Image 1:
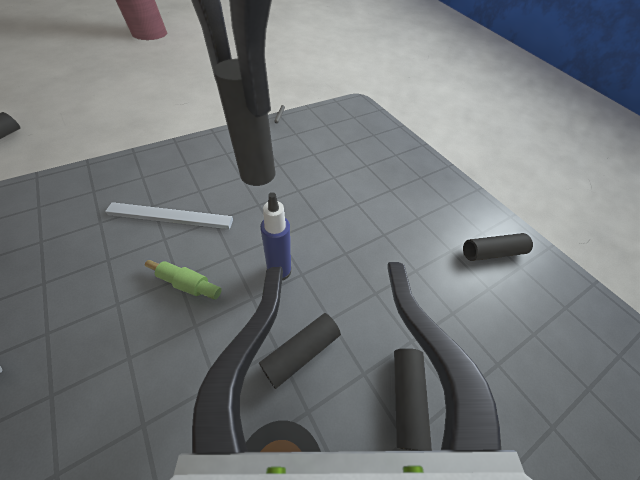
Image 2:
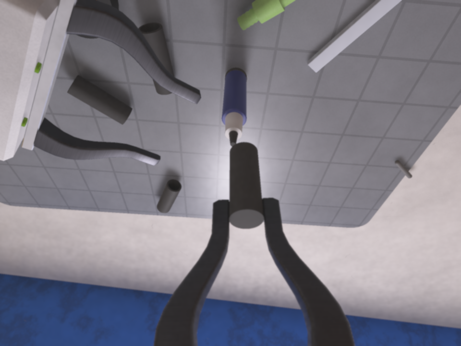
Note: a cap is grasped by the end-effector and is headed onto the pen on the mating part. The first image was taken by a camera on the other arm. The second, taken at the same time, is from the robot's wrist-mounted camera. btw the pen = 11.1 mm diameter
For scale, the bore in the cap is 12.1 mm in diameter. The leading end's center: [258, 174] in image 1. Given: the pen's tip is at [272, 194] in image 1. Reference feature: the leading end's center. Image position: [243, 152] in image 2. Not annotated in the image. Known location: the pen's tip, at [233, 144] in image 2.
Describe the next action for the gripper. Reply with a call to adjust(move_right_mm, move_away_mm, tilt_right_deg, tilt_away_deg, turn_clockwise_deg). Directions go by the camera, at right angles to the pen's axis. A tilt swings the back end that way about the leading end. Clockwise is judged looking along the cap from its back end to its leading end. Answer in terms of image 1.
adjust(5.2, -4.3, 2, -1, 0)

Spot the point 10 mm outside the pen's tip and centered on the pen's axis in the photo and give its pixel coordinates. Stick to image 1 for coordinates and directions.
[270, 178]

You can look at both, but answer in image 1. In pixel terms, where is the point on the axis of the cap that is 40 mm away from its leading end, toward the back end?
[240, 79]

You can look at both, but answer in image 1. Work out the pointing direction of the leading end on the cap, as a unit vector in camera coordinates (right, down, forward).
[-0.03, 0.60, 0.80]

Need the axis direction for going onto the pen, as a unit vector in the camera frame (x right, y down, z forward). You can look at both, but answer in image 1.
[-0.07, 0.59, 0.81]

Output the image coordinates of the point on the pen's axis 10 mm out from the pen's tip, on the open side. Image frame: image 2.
[232, 157]

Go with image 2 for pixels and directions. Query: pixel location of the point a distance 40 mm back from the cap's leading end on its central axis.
[246, 213]

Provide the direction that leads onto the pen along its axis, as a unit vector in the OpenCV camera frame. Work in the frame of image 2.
[0.04, -0.75, 0.66]

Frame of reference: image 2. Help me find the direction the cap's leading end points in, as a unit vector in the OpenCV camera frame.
[0.00, -0.74, 0.68]

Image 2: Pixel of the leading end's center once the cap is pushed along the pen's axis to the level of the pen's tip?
[243, 140]

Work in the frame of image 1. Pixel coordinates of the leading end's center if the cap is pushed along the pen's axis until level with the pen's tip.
[260, 189]
